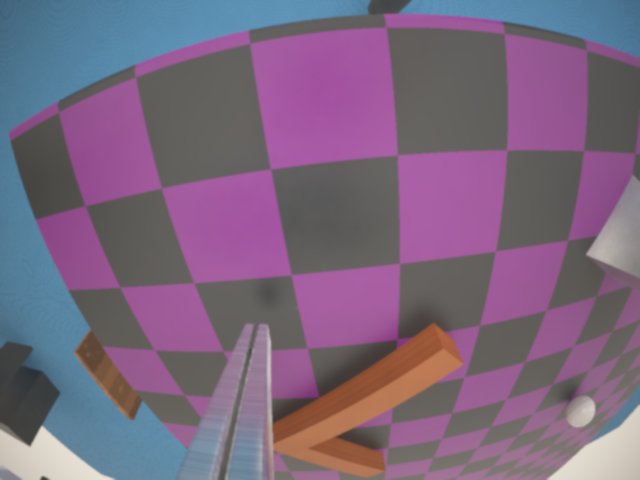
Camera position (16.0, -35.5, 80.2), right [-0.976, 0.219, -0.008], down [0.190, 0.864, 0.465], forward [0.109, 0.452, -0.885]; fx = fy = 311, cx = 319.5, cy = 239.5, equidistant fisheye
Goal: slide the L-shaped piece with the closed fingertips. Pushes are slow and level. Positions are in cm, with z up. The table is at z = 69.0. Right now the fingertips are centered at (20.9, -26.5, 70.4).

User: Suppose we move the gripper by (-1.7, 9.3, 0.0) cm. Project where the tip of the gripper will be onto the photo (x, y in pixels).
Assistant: (334, 426)

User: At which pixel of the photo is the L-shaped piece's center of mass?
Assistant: (345, 428)

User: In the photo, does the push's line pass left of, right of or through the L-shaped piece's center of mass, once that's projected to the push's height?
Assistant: Through it

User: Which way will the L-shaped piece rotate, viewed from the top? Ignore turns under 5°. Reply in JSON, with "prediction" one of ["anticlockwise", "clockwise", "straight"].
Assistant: {"prediction": "straight"}

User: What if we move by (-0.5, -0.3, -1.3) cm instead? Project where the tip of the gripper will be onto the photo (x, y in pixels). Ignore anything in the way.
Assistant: (270, 307)

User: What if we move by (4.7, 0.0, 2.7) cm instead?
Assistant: (154, 382)
